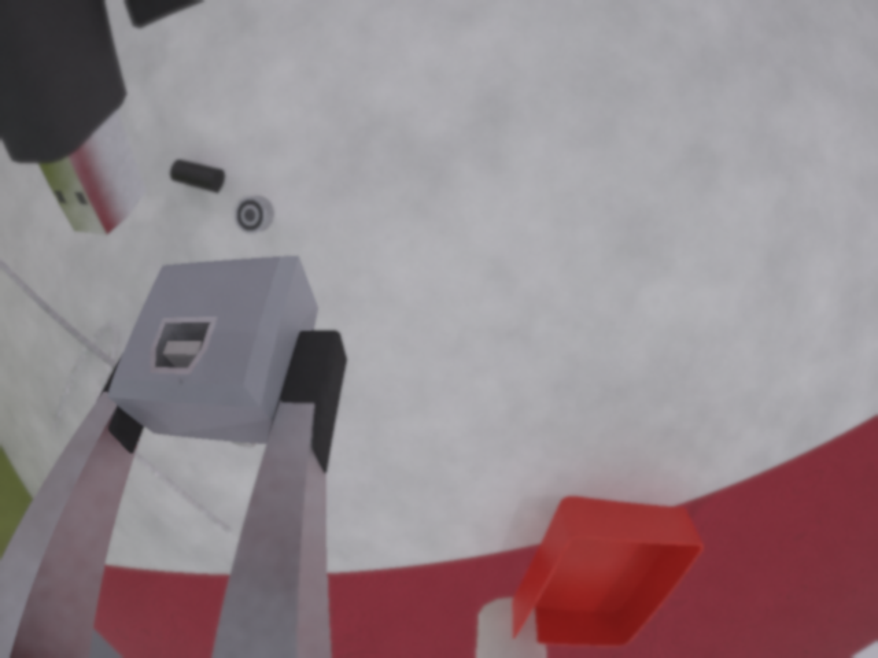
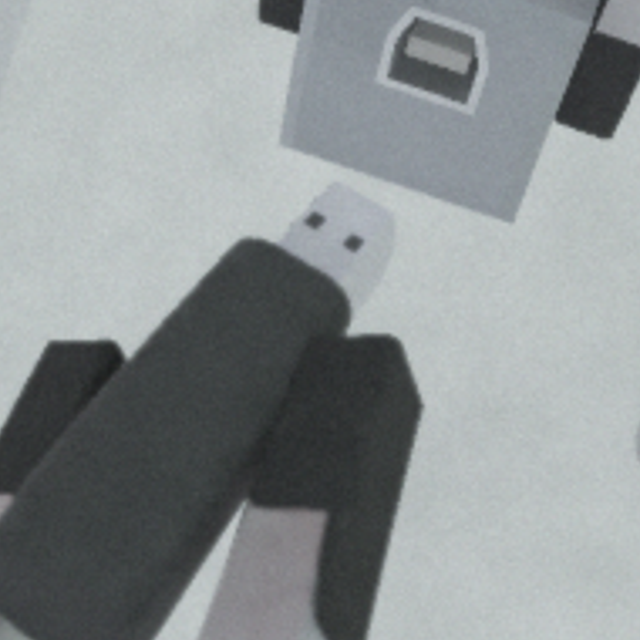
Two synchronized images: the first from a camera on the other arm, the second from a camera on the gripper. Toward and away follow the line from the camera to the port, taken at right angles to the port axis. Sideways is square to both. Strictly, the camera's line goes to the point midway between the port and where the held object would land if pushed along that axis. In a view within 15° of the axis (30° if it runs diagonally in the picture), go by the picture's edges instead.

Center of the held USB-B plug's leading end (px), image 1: (106, 211)
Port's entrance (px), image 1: (179, 344)
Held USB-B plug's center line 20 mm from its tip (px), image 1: (45, 58)
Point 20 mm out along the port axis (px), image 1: (106, 247)
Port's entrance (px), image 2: (435, 59)
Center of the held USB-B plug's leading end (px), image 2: (354, 226)
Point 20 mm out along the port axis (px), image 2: (374, 181)
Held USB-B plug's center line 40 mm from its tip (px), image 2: (72, 590)
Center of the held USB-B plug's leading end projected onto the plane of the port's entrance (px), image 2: (425, 80)
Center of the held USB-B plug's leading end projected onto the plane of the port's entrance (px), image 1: (186, 329)
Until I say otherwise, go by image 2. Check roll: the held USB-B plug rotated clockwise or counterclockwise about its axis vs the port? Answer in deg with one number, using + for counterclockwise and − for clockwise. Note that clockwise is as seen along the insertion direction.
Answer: -6
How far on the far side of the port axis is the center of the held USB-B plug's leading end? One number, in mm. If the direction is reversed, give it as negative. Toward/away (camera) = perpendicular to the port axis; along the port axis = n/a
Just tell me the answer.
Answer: 3
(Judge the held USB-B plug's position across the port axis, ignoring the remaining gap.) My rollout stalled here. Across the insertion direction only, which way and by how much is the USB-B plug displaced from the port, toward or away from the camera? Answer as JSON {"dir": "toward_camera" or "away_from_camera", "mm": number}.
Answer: {"dir": "away_from_camera", "mm": 3}
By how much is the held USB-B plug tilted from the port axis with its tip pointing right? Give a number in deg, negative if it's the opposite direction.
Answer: 11
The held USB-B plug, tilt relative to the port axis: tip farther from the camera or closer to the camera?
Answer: Farther
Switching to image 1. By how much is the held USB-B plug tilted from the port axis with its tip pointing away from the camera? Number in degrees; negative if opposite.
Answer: 10
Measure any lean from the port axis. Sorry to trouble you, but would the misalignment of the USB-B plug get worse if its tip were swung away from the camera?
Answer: Yes
